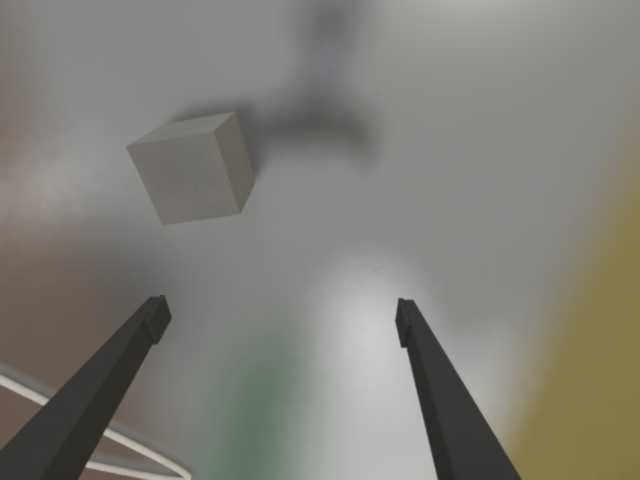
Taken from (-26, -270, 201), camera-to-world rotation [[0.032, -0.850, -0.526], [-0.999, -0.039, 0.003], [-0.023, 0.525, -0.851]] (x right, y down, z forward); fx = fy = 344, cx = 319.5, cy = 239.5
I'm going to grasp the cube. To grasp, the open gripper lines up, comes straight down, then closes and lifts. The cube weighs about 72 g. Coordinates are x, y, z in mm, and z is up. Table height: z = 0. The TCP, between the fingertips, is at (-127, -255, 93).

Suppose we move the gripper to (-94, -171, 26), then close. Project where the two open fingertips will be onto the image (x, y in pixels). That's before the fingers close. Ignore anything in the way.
(52, 169) and (227, 169)

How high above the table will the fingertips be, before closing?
26 mm

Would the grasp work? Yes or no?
No
